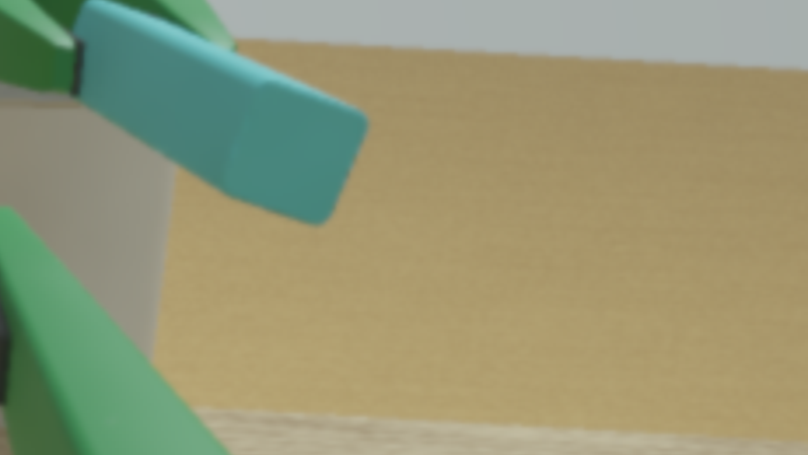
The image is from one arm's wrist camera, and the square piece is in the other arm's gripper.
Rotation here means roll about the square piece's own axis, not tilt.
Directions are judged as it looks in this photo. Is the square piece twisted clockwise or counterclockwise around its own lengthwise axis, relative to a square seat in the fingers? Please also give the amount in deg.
clockwise, 17 degrees
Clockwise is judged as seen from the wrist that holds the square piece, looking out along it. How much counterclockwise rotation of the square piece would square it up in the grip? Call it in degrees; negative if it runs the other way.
-17
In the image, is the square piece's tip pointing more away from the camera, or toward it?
toward
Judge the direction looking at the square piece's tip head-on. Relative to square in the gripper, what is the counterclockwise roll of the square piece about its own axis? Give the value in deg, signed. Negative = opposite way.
-17
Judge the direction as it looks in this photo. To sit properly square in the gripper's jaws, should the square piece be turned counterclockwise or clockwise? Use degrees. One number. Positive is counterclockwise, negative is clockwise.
17
